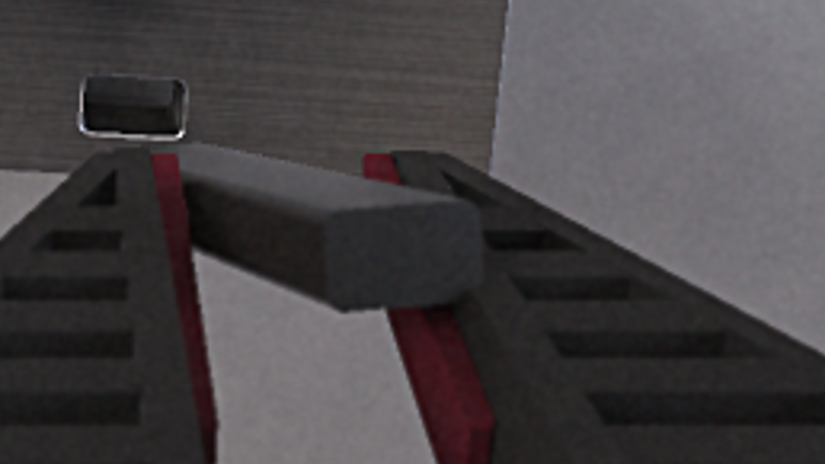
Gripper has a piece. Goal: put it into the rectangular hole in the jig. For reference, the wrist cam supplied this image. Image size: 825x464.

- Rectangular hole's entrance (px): (133, 107)
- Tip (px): (156, 179)
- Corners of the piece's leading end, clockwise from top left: (98, 149), (209, 142), (212, 209), (101, 218)
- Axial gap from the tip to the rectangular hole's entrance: 28 mm
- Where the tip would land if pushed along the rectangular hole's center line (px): (134, 92)
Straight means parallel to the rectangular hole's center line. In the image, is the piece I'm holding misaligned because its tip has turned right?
No
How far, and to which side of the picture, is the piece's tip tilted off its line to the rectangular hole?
17° to the left
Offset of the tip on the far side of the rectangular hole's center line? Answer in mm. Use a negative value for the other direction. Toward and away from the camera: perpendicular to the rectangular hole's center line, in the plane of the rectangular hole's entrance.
-2
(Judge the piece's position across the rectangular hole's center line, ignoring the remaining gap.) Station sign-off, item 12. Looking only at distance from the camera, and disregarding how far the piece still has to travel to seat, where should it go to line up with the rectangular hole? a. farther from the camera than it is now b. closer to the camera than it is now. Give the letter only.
a
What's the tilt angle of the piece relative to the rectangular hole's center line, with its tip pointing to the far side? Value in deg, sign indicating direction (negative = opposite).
11
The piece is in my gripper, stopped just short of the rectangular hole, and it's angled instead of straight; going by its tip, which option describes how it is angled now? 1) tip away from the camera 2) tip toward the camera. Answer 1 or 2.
1
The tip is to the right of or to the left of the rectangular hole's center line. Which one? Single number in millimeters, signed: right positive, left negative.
1
